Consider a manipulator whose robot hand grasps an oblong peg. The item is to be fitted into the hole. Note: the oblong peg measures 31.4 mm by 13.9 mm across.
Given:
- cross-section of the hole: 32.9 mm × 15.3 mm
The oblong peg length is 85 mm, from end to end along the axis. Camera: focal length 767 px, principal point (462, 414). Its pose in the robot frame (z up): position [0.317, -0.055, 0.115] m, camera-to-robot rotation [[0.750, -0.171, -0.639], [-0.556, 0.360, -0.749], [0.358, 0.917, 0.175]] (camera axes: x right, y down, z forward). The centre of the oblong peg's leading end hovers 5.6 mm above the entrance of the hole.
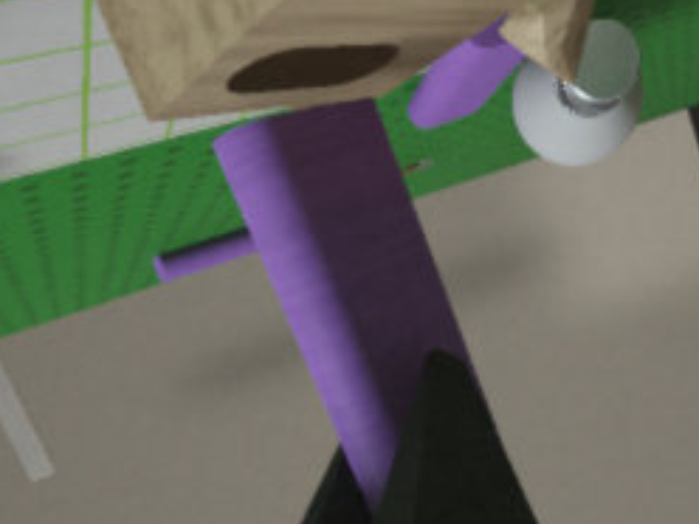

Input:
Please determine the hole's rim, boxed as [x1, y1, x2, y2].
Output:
[226, 44, 400, 93]
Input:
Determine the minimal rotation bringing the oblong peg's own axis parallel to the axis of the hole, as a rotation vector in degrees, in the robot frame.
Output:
[-3, 3, 0]
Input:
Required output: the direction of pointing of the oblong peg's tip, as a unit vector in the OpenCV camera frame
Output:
[-0.35, -0.90, -0.25]
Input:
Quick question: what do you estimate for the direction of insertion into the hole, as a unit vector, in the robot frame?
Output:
[0.00, 0.00, -1.00]
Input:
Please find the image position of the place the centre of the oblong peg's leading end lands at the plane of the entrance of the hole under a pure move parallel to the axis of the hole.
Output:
(284, 86)
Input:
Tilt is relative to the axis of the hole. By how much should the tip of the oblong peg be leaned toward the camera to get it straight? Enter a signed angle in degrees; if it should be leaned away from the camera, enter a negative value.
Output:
-4.2°
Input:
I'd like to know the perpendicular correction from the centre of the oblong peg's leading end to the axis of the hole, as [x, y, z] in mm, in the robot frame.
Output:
[6.0, -2.4, 0.0]
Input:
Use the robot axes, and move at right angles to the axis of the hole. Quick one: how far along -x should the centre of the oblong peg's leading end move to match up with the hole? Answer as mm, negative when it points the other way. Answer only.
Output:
-6.0
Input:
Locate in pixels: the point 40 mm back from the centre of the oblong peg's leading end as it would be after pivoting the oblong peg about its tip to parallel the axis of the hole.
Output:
(390, 351)
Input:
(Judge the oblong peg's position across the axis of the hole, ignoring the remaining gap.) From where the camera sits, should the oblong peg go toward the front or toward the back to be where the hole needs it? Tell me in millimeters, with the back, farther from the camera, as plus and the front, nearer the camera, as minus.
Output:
-2.3 mm
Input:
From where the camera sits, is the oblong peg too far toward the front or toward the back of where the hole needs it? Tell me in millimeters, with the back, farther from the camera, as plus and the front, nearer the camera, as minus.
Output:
+2.3 mm
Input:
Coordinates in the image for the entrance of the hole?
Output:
(318, 68)
